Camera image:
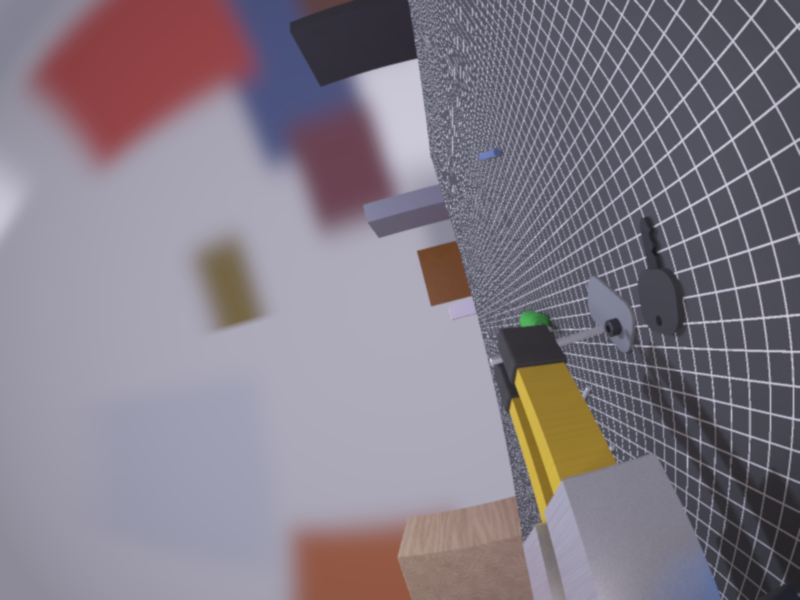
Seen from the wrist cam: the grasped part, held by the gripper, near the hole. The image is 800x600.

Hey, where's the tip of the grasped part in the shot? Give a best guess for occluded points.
(602, 329)
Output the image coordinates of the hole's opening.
(608, 329)
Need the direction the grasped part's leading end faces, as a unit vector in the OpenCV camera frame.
[0.96, -0.25, -0.11]
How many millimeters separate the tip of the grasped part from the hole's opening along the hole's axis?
5.2 mm
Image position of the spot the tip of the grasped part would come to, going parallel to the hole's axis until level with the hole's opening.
(611, 326)
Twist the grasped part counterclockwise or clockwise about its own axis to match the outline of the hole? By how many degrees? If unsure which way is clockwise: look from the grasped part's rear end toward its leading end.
Hard to tell from this view: somewhere between 39° clockwise and 19° counterclockwise. A closer look or another angle would help.
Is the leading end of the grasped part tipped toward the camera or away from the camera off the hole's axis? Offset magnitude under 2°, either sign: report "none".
none
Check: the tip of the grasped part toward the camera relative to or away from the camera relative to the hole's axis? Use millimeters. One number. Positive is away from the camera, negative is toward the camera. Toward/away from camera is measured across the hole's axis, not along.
-4.5
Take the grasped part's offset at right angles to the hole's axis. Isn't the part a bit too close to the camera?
Yes
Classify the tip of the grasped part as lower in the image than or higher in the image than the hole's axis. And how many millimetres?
Higher, 0.9 mm
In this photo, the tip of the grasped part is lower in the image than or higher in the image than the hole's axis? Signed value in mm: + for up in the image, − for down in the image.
0.9
